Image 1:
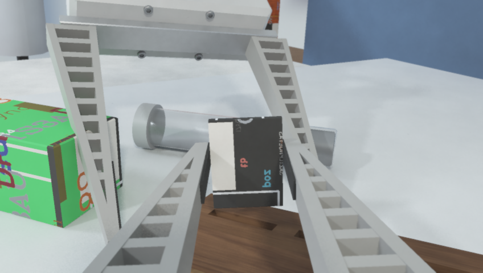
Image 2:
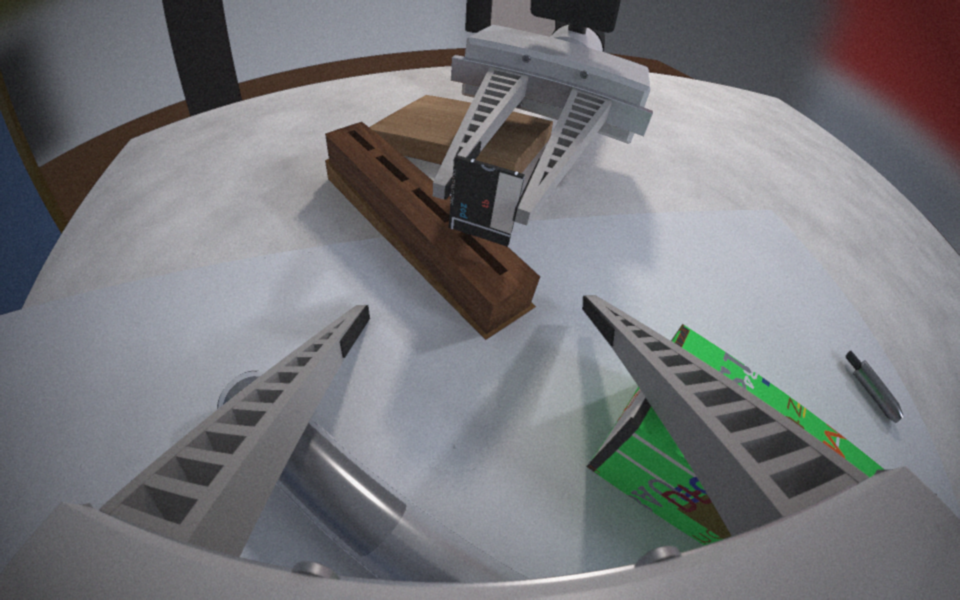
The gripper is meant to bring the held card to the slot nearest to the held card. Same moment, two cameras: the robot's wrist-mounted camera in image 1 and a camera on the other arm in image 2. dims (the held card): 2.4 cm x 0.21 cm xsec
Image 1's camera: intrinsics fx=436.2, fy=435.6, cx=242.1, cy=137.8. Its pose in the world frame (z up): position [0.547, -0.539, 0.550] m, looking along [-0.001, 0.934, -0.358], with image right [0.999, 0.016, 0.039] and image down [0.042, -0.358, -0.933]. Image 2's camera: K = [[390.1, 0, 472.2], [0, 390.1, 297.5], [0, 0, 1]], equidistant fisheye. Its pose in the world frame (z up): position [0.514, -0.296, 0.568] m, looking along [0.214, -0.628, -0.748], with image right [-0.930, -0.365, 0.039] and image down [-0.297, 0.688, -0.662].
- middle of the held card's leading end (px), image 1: (248, 206)
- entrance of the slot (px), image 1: (241, 219)
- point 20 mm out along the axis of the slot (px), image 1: (239, 167)
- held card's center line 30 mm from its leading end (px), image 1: (245, 123)
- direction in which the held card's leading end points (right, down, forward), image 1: [0.04, 0.95, 0.32]
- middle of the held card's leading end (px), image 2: (478, 235)
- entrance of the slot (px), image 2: (481, 251)
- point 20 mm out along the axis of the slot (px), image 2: (488, 212)
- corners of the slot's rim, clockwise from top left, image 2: (456, 234), (465, 230), (508, 270), (499, 275)
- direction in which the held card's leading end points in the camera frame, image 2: [-0.10, 0.61, 0.79]
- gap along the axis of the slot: 6.0 mm
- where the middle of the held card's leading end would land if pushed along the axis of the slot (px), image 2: (476, 246)
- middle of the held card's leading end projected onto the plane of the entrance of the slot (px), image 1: (249, 221)

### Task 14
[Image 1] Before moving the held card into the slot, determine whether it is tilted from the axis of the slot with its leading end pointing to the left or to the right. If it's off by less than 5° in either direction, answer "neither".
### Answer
neither

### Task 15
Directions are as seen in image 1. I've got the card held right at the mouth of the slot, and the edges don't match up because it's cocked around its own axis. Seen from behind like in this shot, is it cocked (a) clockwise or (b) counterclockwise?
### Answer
b

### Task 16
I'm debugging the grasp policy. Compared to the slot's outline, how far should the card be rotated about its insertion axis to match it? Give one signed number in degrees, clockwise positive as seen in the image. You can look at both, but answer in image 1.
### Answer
31°

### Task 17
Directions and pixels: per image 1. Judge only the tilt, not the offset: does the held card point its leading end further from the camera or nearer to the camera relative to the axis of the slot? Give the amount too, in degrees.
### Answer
further, 1°
